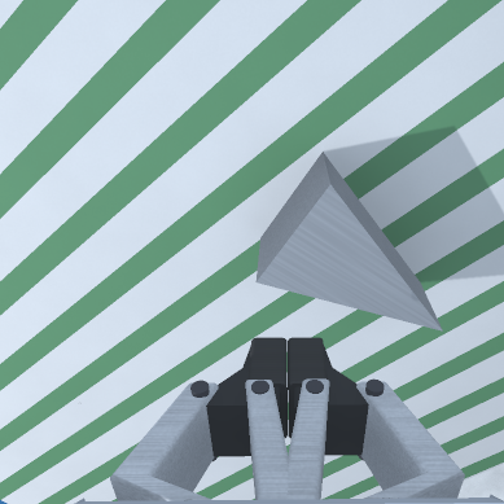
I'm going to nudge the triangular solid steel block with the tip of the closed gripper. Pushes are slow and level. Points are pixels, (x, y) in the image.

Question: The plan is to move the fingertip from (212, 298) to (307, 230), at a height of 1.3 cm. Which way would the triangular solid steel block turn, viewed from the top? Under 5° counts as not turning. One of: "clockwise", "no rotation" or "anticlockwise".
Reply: clockwise
